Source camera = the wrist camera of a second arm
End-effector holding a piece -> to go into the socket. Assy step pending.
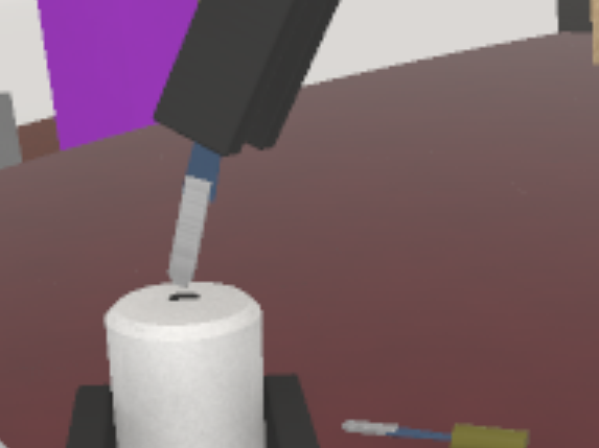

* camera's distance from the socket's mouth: 15.2 cm
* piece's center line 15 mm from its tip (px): (198,192)
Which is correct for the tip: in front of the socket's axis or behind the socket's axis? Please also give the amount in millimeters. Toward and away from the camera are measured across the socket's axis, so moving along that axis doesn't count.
behind, 1.6 mm
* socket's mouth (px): (184,296)
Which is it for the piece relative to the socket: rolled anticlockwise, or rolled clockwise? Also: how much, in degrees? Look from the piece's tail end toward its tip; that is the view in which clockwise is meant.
Unclear from this view: somewhere between 53° clockwise and 0°. A closer look or another angle would help.
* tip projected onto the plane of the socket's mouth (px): (181,293)
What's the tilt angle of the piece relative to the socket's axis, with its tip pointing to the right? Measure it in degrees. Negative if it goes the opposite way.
-14
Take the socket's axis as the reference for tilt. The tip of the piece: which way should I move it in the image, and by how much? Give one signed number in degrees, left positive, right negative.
-14°
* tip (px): (180,285)
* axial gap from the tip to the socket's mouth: 1.4 mm
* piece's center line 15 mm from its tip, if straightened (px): (174,191)
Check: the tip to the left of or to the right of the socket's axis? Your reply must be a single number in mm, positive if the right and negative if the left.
-0.4
